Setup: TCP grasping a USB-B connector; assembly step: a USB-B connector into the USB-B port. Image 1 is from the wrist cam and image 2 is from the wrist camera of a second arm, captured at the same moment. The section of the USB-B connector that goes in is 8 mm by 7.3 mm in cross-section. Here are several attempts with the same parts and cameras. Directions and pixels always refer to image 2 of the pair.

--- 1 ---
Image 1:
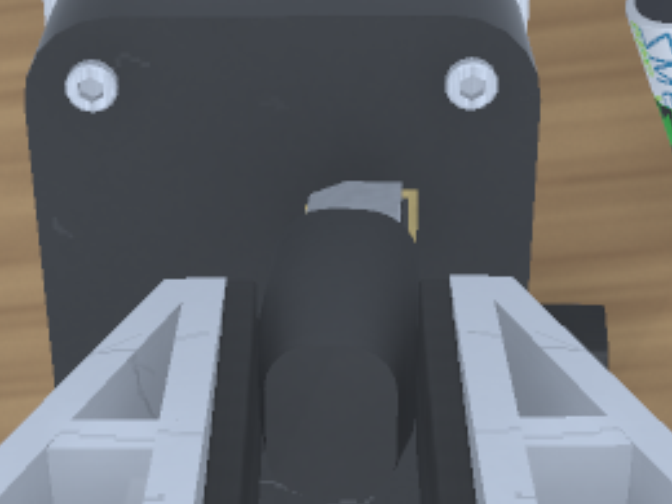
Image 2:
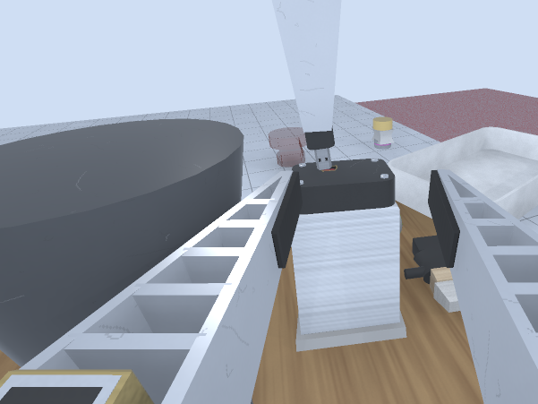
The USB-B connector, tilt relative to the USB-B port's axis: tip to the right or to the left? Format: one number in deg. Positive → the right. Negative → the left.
+5
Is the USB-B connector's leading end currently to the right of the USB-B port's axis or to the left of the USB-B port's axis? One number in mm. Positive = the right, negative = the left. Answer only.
-2.1

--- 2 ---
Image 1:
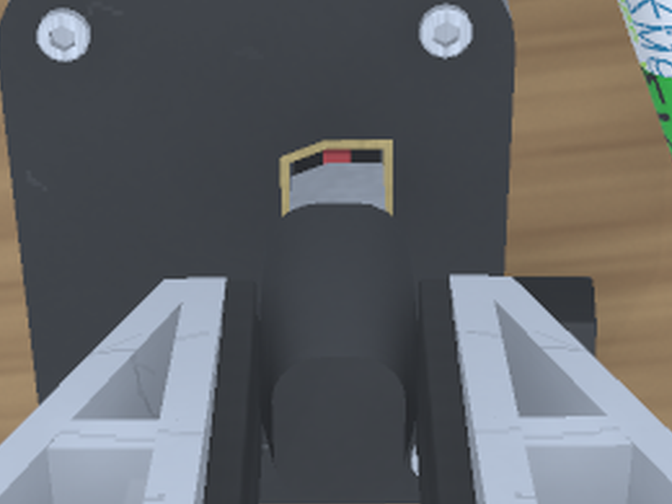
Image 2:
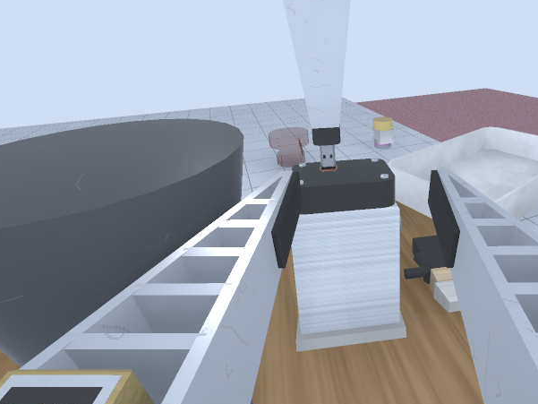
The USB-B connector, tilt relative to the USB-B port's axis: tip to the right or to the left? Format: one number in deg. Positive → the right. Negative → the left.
0
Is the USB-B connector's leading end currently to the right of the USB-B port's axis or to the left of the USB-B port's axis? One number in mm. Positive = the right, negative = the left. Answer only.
0.0

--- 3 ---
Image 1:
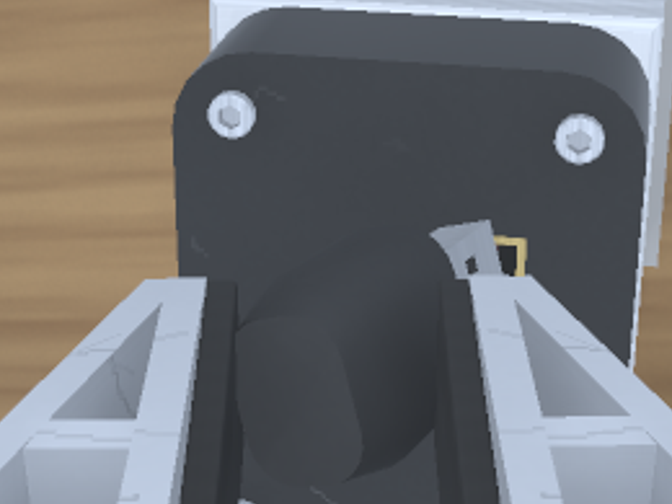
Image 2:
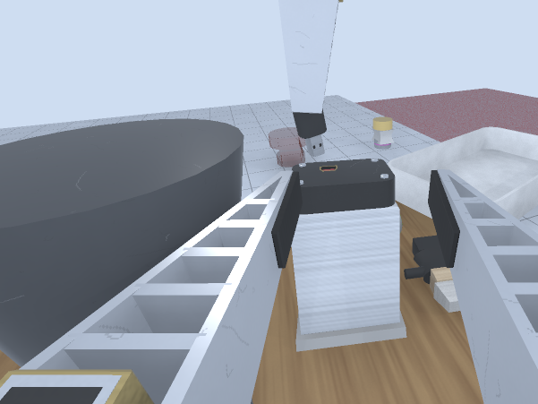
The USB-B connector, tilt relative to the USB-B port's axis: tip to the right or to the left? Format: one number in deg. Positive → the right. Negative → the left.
+7
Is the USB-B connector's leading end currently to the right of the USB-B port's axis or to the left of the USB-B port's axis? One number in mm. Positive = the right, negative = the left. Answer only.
-5.5
